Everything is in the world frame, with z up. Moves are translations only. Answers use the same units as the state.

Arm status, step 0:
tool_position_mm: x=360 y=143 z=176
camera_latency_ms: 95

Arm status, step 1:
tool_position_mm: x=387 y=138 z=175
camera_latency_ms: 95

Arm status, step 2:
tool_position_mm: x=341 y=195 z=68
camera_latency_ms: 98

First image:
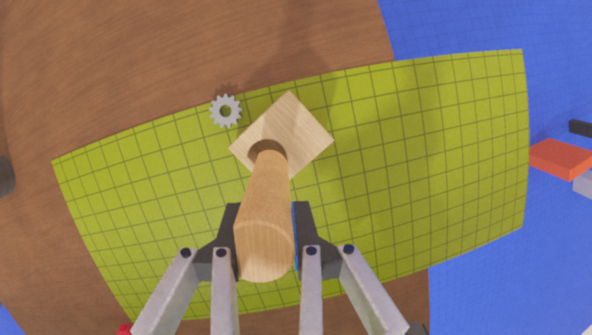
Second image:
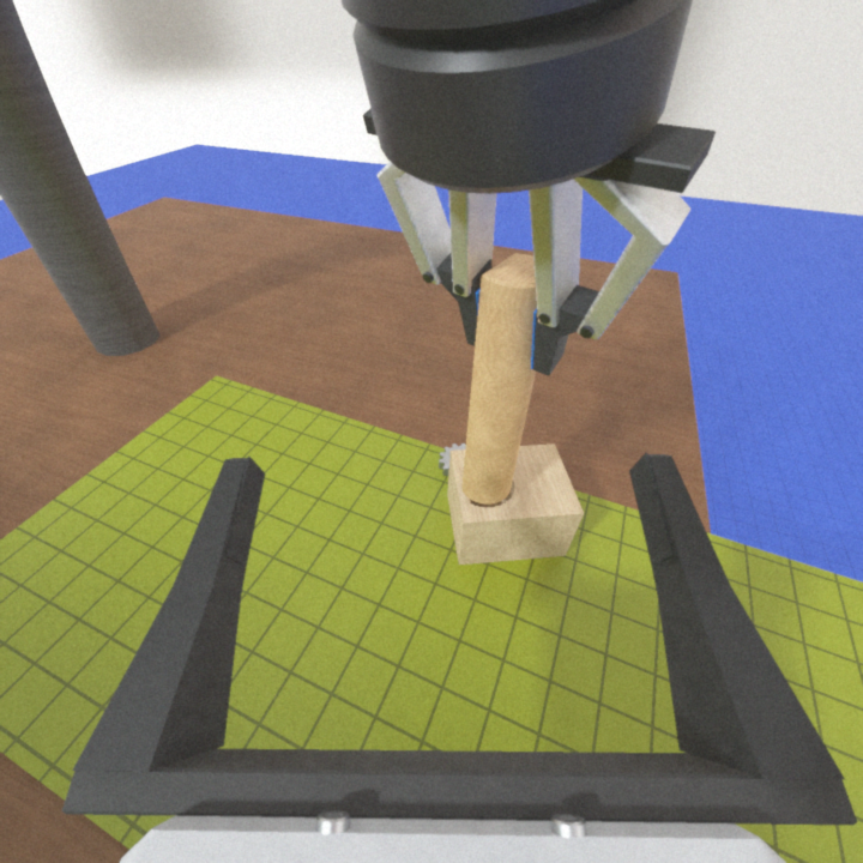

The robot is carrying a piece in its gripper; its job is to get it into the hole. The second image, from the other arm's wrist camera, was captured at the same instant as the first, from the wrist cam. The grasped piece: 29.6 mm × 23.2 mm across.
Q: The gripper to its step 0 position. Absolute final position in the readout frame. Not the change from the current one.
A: x=360 y=143 z=176
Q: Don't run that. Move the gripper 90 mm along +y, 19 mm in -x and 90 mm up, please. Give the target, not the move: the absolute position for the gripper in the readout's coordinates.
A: x=322 y=285 z=158
